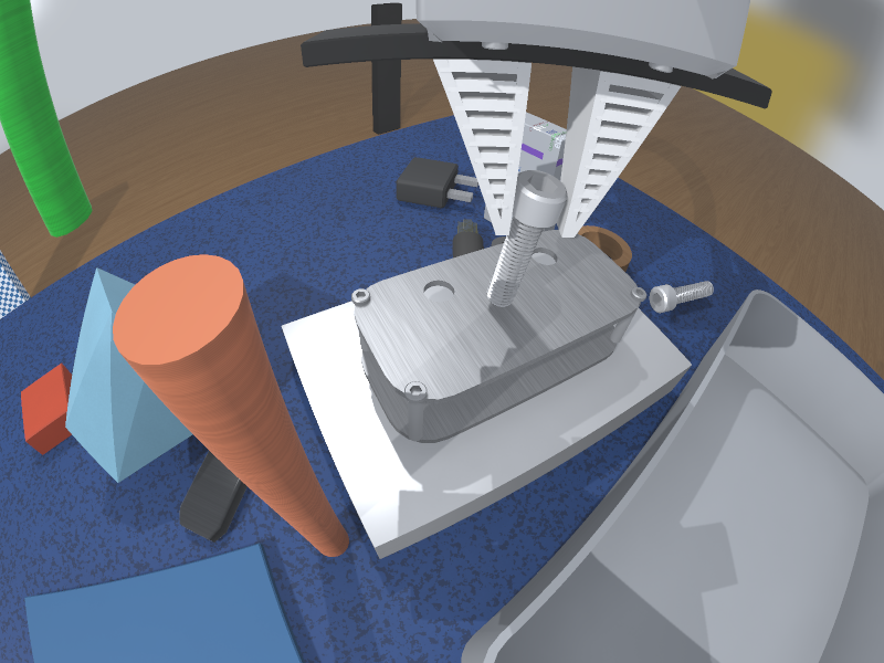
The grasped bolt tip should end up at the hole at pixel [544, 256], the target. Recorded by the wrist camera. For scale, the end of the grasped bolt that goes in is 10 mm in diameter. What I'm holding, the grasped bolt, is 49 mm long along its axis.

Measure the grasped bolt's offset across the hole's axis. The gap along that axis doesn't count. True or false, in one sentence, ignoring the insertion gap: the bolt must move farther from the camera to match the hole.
True, it must move farther from the camera.

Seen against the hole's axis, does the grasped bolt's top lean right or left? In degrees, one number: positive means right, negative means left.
7

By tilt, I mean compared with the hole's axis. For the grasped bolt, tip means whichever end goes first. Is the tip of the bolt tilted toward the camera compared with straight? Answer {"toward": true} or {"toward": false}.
{"toward": false}

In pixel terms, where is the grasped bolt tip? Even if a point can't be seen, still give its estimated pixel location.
(499, 296)

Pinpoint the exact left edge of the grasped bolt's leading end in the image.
(486, 292)

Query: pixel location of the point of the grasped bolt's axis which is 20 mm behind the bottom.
(515, 256)

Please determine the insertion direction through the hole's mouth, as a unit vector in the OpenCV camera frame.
[-0.06, 0.65, 0.76]

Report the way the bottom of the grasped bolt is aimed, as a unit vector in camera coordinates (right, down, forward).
[-0.15, 0.58, 0.80]

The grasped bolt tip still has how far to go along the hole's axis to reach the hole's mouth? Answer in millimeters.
3.6 mm

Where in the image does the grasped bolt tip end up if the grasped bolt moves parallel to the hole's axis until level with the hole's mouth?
(498, 303)
